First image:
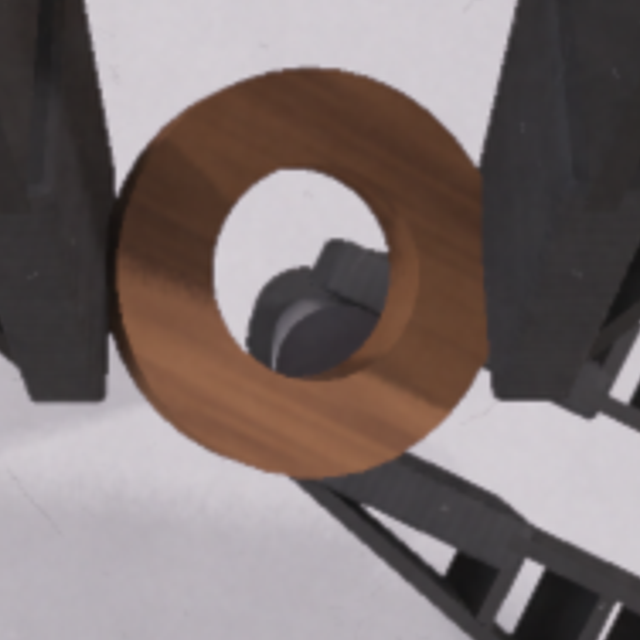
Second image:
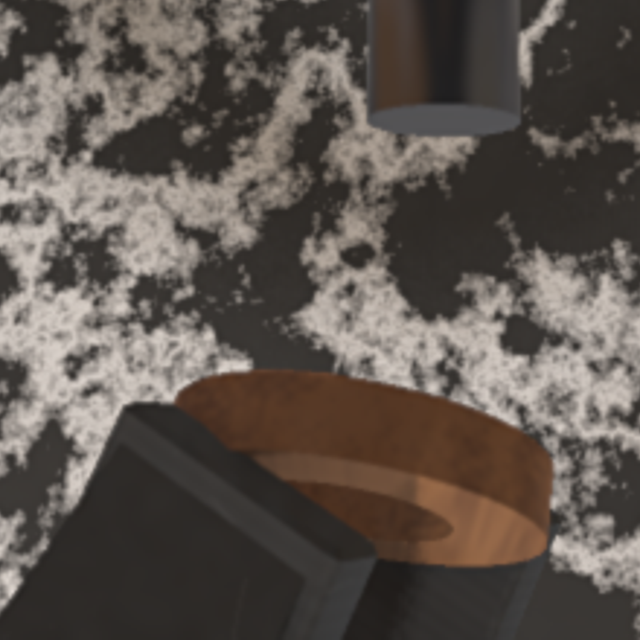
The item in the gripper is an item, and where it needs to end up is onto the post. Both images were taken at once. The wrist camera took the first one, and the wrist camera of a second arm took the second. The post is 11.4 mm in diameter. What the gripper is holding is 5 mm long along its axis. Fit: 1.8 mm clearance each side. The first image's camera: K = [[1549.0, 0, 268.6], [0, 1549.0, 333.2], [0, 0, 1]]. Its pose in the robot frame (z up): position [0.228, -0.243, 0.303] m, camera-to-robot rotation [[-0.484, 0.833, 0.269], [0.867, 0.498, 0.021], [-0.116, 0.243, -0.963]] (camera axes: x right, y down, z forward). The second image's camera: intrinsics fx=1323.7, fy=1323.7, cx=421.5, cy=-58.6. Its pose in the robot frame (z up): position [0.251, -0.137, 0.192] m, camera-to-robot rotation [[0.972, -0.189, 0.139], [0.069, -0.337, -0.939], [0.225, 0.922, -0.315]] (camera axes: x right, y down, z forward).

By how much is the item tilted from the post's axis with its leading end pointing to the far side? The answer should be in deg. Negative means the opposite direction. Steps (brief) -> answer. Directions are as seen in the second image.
If it were straight, the item would be seen about 91° from end-on
It's seen about 75° from end-on
Its tail end leans 91 - 75 = 16° to the near side, so its leading end points to the far side
Answer: 16
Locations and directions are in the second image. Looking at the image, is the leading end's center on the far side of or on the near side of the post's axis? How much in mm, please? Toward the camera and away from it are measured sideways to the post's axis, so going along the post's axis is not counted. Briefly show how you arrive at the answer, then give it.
Leading end at (363, 437), post at (443, 121)
Gap along the axis ≈ 22.0 mm
Pushed straight on, it lands at (369, 141)
Its miss has a component of 20.7 px to the far side
Scale that way ≈ 2.65 px/mm
Offset = 20.7 / 2.65 = 7.8 mm
Answer: Far side, 7.8 mm
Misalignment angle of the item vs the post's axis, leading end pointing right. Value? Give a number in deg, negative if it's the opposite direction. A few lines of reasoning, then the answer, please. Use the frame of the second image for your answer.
Leading end at (363, 437)
10 mm back along its center line: (337, 583)
If it were straight, that would be at (360, 587)
The difference has a component of 21.9 px left
At about 14.23 px/mm, that's 21.9 / 14.23 = 1.5 mm
Its tail end leans asin(1.5 / 10) = 9° that way, so its leading end points right
Answer: 9
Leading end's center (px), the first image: (293, 273)
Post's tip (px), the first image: (340, 371)
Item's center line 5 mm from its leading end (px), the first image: (317, 273)
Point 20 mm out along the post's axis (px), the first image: (353, 389)
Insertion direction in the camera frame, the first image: [0.00, -0.04, 1.00]
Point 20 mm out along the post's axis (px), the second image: (442, 408)
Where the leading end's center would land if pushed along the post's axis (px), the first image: (289, 272)
